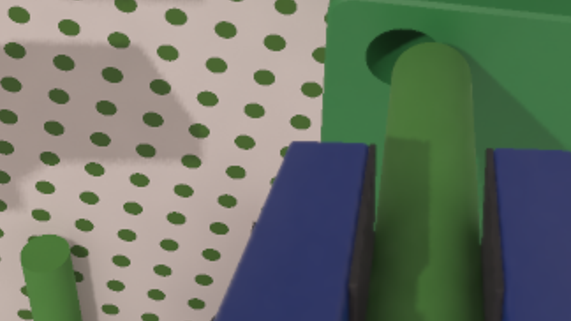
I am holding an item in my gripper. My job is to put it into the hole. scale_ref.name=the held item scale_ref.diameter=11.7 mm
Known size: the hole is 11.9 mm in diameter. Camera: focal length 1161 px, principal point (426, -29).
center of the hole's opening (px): (404, 59)
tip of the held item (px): (431, 79)
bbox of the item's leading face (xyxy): [391, 42, 471, 115]
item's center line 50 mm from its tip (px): (426, 268)
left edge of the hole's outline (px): (365, 55)
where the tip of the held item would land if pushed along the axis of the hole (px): (433, 59)
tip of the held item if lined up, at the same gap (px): (402, 79)

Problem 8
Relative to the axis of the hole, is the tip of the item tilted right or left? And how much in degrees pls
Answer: left, 1°

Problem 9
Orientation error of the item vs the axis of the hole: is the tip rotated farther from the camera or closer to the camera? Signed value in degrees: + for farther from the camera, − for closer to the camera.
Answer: 20

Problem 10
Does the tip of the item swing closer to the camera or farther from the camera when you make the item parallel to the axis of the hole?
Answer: closer
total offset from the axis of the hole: 4.2 mm
